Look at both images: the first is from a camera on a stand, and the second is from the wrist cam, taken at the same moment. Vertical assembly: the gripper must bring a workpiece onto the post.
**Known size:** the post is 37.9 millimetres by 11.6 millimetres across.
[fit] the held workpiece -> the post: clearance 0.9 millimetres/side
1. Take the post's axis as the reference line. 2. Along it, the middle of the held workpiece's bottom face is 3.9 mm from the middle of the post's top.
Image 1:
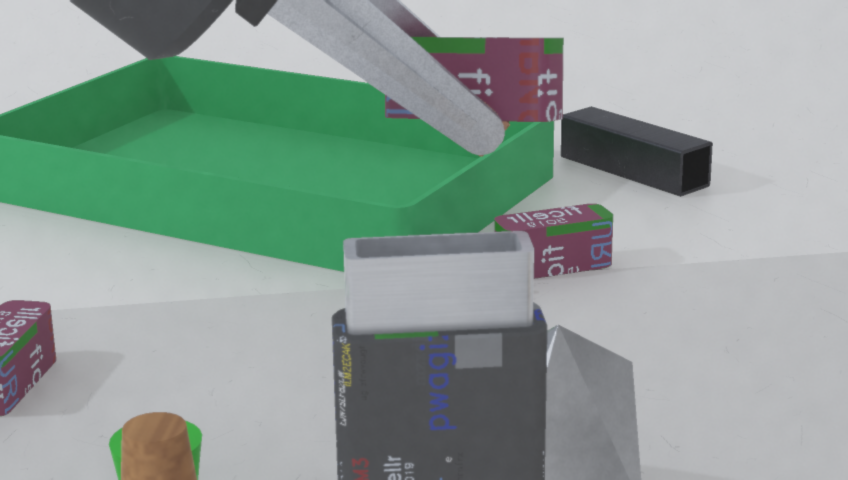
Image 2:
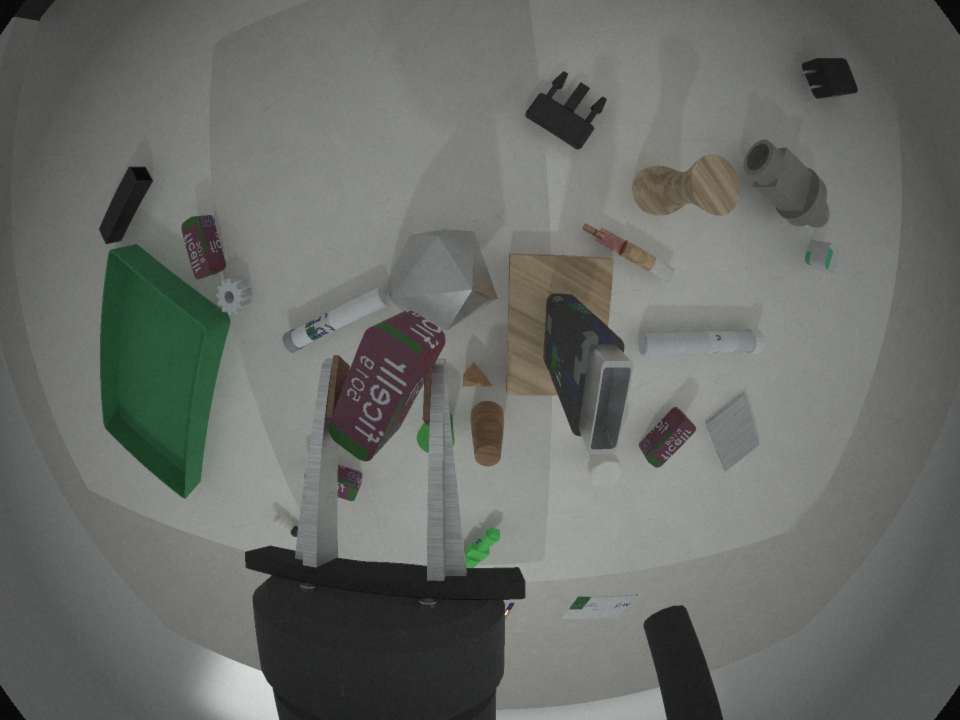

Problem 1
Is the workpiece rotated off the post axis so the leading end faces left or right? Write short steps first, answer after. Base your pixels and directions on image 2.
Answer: Leading end at (399, 375)
10 mm back along its center line: (384, 387)
If it were straight, that would be at (392, 389)
The difference has a component of 7.5 px left
At about 3.19 px/mm, that's 7.5 / 3.19 = 2.4 mm
Its tail end leans asin(2.4 / 10) = 14° that way, so its leading end points right
So: Right

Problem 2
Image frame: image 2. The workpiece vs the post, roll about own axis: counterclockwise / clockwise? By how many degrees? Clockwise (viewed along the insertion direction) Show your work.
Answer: Across its leading end, its midline runs from (378, 361) to (420, 389)
Matched to the post, that would run from (376, 372) to (423, 378)
So it's rolled about 29° clockwise
So: Clockwise, 29 deg

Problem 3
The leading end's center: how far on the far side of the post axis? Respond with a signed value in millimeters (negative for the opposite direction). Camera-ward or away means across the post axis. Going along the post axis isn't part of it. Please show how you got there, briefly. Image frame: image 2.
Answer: Image 2: leading end at (399, 375), post at (610, 410)
Image 1: leading end at (472, 118), post at (437, 245)
Let g be the gap along the axis, d the offset away from image 2's camera, and s the offset to the right in image 2
s ≈ -68.0 mm
In image 2 it looks -42.0 mm out along the axis: 0.58 g + 0.73 d + 0.36 s = -42.0
In image 1 it looks 30.7 mm out along the axis: 0.93 g - 0.09 d - 0.36 s = 30.7
Solving: g = 4.1 mm, d = -27.2 mm
So: -27.2

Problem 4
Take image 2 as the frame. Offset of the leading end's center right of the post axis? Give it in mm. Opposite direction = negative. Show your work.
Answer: Leading end at (399, 375), post at (610, 410)
Gap along the axis ≈ 3.9 mm
Pushed straight on, it lands at (401, 370)
Its miss has a component of 206.3 px left
Scale that way ≈ 3.03 px/mm
Offset = 206.3 / 3.03 = 68.1 mm
So: -68.1

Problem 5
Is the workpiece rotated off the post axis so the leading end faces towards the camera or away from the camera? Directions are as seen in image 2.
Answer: Away

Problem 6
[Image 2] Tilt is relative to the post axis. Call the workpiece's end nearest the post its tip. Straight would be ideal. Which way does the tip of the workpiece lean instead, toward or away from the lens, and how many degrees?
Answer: Away from the lens, 4°

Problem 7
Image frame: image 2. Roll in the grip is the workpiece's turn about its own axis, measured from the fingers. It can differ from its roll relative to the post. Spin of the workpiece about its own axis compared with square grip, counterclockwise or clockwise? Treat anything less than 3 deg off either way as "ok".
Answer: Clockwise
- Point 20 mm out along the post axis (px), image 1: (437, 150)
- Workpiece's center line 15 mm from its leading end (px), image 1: (473, 56)
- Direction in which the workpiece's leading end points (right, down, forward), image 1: [0.00, 0.99, 0.13]
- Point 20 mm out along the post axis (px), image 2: (629, 442)
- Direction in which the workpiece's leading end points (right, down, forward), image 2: [0.26, -0.32, 0.91]
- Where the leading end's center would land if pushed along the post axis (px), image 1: (472, 134)

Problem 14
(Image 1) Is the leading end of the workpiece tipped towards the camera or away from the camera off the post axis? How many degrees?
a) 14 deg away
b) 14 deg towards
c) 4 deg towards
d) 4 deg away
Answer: b

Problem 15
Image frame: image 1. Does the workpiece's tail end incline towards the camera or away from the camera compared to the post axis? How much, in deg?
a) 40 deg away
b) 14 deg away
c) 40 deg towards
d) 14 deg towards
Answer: b
